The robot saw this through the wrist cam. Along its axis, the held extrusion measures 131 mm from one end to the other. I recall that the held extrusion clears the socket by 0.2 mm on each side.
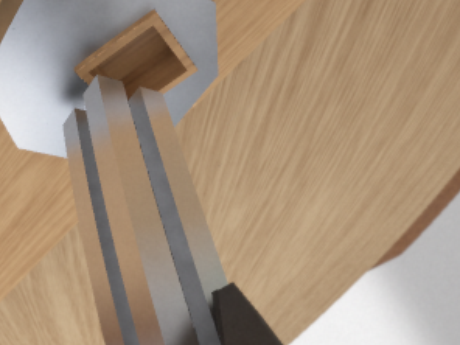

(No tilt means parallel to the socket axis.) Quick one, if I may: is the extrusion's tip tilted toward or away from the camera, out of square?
Toward

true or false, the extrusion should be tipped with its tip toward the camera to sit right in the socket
false

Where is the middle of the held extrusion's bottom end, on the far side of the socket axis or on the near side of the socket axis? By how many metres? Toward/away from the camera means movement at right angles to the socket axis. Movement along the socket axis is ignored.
0.006 m to the far side

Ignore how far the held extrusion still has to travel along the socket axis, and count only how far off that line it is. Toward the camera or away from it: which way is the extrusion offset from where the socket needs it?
Away

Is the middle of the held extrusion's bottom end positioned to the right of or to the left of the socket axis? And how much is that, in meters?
0.017 m left

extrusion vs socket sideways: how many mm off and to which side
17 mm, left

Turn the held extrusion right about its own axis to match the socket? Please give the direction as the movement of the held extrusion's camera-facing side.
yes

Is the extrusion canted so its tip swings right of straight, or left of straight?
Right

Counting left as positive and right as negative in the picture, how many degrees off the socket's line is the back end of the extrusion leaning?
7°
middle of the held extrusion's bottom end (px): (111, 109)
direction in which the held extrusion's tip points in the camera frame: [-0.29, -0.81, 0.52]
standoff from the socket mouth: 0.007 m
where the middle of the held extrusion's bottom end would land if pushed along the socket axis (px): (107, 98)
